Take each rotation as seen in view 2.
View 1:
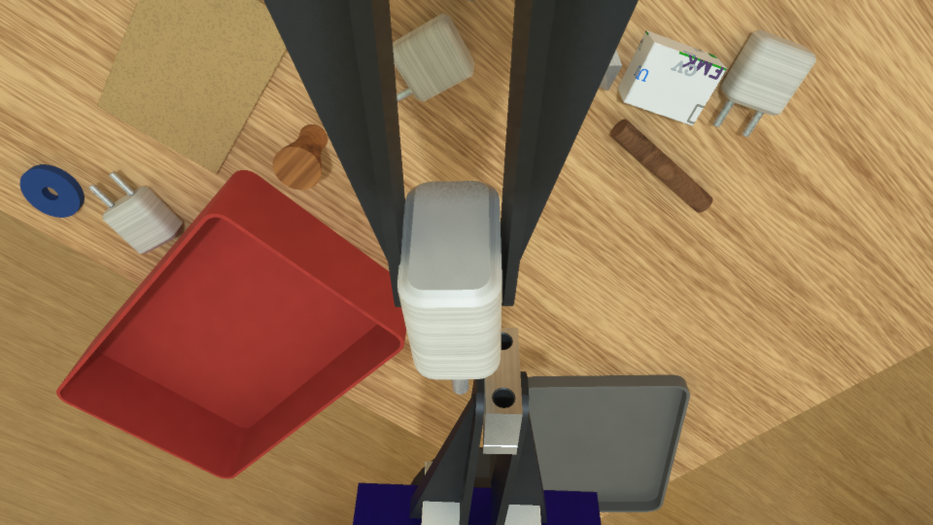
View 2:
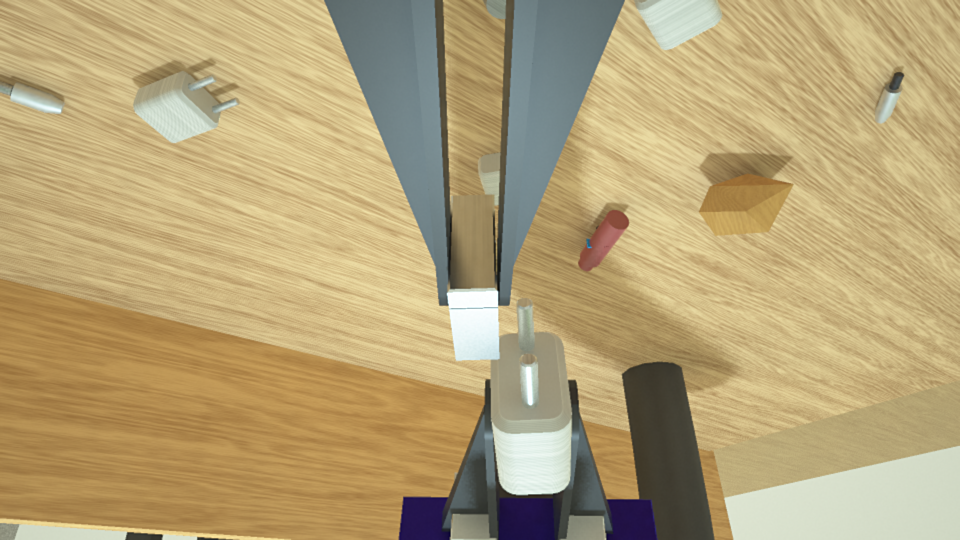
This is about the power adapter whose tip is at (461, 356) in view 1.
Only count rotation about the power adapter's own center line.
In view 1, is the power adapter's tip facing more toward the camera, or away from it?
away
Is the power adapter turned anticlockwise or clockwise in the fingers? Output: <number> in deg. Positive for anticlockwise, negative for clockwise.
+2
